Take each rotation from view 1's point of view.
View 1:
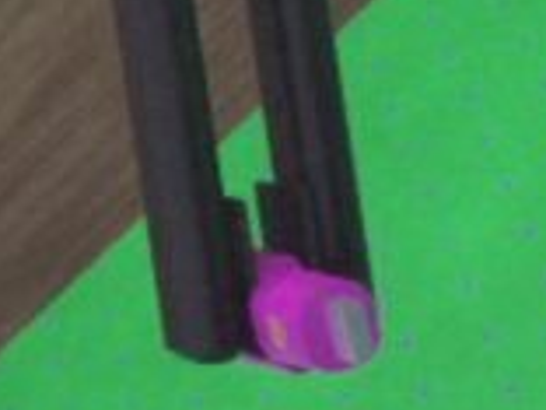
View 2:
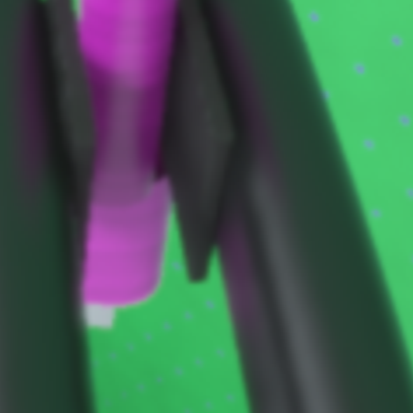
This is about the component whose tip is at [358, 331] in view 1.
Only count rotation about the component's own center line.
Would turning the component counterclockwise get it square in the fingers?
no

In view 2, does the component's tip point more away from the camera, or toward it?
away
